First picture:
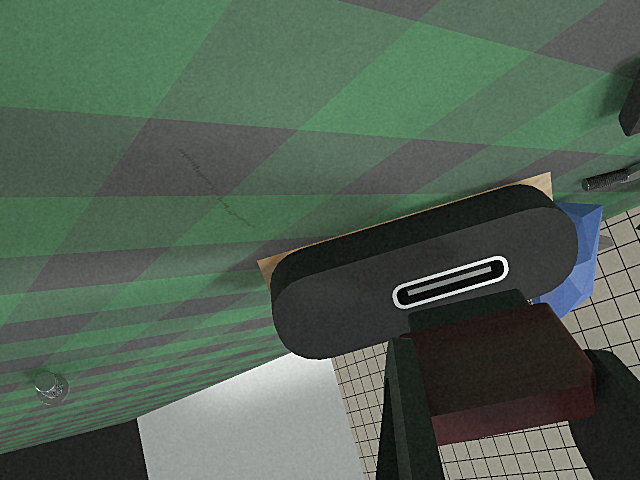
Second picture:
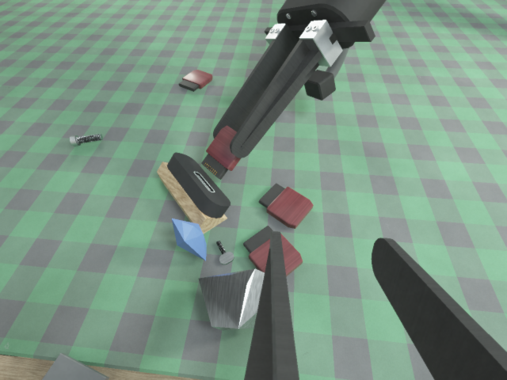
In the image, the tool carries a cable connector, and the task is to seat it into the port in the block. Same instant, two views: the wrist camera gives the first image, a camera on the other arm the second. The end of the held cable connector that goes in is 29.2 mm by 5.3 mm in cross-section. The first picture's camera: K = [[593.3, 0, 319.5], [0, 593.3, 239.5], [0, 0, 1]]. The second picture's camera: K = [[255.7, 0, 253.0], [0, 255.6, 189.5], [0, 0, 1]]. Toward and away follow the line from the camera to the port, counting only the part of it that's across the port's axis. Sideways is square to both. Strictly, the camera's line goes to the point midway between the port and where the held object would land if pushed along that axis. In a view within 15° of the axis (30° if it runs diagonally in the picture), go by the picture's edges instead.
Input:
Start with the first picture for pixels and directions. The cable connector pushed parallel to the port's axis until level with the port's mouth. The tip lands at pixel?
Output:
(449, 282)
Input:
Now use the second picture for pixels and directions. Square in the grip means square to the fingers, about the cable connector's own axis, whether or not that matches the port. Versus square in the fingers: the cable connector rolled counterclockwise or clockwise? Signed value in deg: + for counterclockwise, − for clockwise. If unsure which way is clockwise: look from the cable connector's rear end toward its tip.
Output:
18
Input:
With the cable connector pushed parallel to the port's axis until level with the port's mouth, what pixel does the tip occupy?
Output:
(204, 181)
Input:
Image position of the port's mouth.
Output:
(204, 181)
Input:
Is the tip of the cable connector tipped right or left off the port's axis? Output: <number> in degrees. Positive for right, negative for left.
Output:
-3
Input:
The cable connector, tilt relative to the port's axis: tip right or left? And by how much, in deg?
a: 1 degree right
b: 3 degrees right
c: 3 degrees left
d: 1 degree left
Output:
c
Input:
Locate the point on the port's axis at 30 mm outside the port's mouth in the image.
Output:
(220, 156)
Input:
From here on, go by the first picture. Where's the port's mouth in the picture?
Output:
(450, 282)
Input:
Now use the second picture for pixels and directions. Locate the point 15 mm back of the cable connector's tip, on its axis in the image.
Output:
(220, 158)
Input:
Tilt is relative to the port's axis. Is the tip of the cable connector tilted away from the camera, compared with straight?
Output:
No
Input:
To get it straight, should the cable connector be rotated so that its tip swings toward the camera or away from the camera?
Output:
Away from the camera
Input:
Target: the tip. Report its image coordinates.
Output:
(210, 171)
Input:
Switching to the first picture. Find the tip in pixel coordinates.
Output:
(464, 309)
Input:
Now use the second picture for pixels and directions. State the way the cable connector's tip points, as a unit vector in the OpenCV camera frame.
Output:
[-0.60, 0.80, 0.08]
